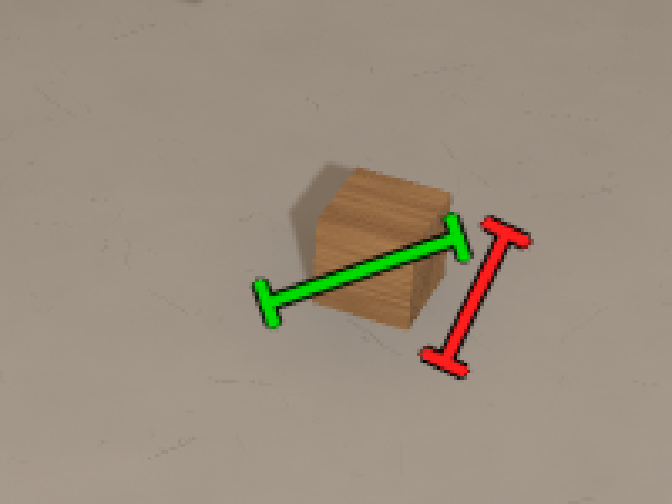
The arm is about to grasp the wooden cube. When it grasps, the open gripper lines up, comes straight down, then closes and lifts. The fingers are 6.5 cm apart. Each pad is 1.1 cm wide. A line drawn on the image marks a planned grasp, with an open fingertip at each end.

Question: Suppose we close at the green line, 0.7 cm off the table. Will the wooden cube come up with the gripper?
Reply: Yes
